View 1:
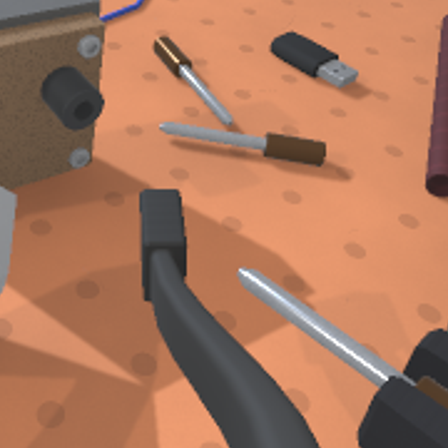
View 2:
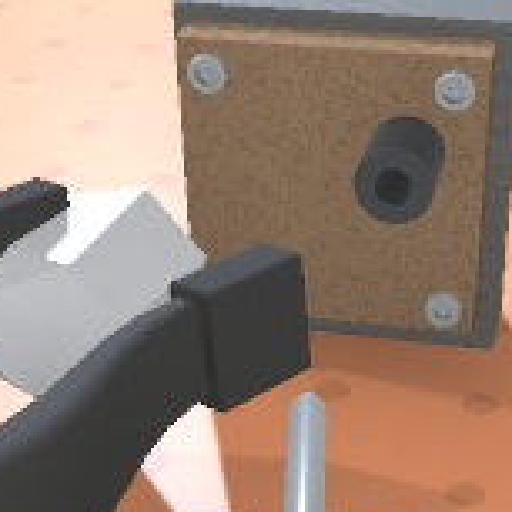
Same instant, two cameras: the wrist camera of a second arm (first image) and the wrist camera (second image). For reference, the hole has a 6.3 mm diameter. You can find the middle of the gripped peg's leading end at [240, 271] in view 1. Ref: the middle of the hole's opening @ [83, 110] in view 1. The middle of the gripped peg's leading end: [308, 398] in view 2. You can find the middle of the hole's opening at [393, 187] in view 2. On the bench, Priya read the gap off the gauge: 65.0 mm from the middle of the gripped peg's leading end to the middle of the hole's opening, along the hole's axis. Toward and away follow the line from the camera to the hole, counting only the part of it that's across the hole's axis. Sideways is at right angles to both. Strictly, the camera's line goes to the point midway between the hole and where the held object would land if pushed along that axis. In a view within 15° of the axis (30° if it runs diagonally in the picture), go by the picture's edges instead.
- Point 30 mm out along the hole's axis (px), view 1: [144, 177]
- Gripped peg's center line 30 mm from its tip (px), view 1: [370, 365]
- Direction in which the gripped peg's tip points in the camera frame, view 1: [-0.68, -0.45, 0.59]
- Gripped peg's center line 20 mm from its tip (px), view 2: [305, 488]
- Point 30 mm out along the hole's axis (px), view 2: [356, 276]
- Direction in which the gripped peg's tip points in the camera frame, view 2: [0.02, -0.59, 0.81]
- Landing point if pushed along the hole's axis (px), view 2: [398, 178]
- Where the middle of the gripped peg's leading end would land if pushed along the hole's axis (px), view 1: [86, 105]
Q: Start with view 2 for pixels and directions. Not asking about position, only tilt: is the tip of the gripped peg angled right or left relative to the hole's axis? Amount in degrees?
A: Left, 10°
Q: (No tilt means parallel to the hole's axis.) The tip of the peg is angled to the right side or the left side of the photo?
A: It is angled to the left side.
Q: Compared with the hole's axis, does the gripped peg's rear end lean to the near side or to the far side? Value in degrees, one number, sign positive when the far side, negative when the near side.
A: -7
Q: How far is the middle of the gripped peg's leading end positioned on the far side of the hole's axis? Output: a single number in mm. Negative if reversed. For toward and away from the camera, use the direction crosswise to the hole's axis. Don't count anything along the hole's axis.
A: -2
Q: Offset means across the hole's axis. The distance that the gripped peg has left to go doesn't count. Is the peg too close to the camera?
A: Yes.
